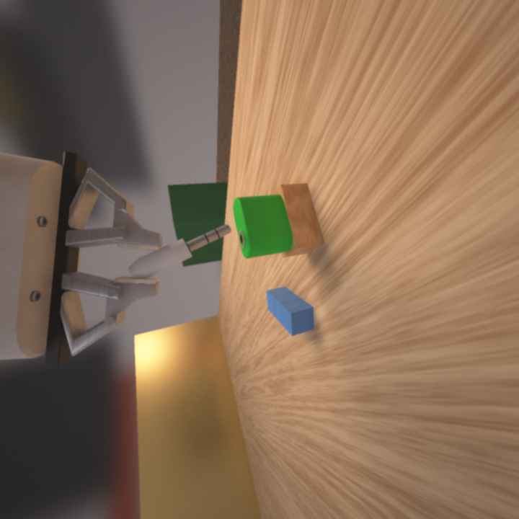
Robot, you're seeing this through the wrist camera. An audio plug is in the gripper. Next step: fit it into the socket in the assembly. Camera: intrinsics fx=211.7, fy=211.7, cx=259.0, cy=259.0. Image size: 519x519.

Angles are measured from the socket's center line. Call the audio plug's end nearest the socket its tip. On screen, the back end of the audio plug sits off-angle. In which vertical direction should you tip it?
Up
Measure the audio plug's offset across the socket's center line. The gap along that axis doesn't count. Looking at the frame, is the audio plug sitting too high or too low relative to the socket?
Too high
